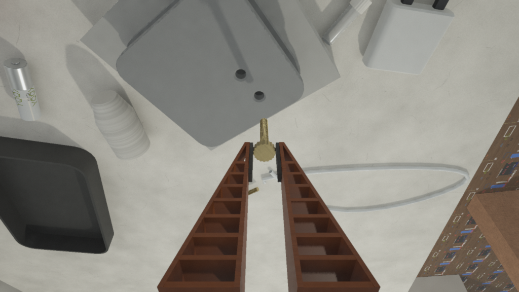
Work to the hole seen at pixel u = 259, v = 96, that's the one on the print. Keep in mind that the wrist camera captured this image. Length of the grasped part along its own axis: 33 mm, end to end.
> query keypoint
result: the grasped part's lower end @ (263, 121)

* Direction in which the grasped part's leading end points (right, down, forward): [0.00, -0.59, 0.80]
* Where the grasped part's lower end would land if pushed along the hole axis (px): (263, 107)
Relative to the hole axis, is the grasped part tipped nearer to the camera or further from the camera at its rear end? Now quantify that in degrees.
Nearer, 8°
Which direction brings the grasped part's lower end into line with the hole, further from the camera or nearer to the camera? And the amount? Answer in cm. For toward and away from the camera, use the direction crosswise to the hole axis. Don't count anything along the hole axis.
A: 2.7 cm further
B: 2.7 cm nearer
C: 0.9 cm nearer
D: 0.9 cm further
C
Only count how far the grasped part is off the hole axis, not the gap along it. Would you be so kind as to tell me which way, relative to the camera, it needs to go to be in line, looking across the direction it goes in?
Toward the camera
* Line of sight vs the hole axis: 34°
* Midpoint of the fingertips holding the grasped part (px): (264, 146)
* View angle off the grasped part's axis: 31°
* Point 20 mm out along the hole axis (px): (259, 116)
